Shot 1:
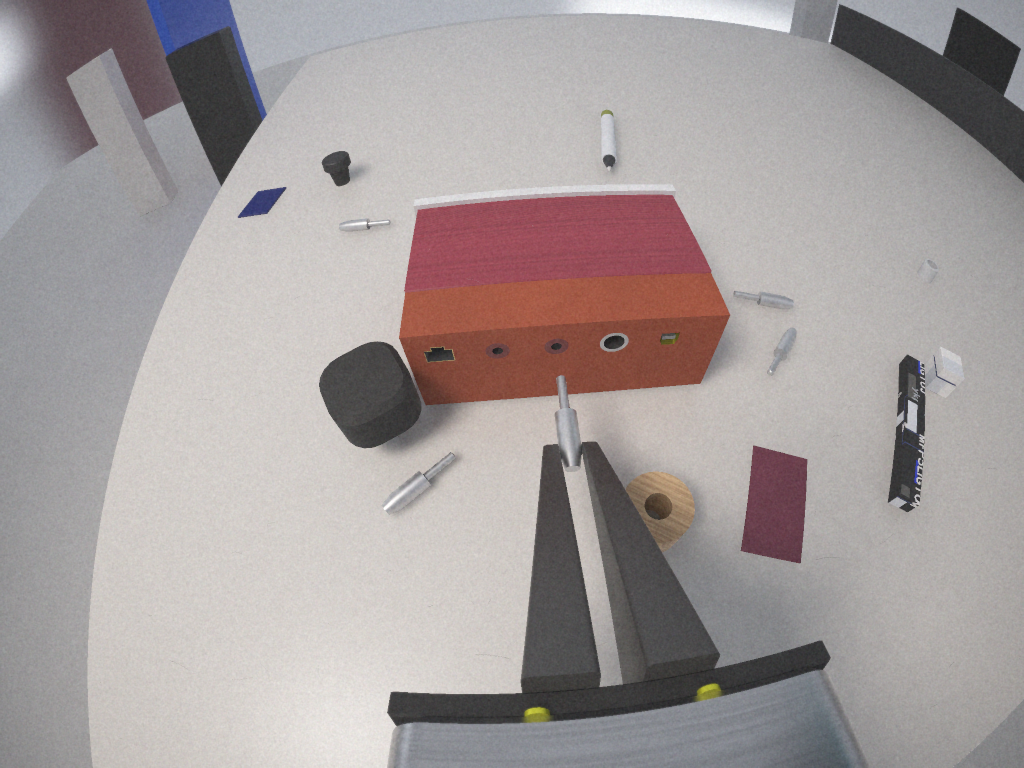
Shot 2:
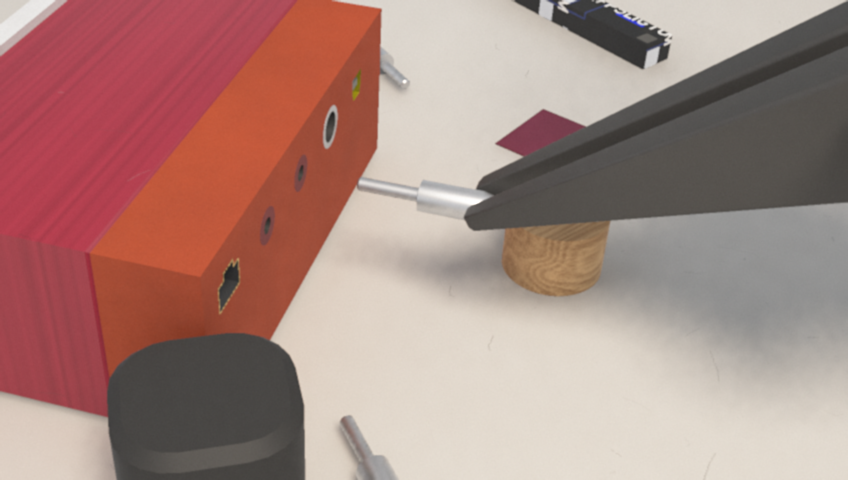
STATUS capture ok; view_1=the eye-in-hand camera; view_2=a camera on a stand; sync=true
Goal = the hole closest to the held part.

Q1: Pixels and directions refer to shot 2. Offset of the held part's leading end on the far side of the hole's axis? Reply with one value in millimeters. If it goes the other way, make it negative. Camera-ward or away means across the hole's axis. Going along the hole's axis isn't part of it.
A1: -0.2
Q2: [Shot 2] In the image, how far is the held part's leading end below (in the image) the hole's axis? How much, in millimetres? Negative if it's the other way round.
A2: -0.3
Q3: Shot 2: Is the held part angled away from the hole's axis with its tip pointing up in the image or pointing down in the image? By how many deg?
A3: 0°
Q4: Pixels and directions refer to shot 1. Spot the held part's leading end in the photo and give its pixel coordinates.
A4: (560, 377)
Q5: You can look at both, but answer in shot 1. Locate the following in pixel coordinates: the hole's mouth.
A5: (556, 346)
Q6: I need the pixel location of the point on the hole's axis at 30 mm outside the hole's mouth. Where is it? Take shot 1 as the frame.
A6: (564, 403)
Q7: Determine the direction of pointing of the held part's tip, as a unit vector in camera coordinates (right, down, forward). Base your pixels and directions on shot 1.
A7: [-0.06, -0.82, 0.57]
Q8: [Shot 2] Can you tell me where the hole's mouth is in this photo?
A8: (300, 173)
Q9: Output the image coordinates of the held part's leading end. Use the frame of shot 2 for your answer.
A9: (358, 183)
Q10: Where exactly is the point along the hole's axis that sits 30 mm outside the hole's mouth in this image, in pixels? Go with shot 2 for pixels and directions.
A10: (403, 193)
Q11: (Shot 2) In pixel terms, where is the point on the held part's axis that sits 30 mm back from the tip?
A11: (462, 203)
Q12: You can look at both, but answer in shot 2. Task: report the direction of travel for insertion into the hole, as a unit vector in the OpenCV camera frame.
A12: [-0.96, -0.19, 0.18]
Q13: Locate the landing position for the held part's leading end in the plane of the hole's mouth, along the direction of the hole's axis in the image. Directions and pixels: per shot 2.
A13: (300, 172)
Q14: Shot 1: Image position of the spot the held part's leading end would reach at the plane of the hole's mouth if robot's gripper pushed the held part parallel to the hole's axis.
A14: (556, 345)
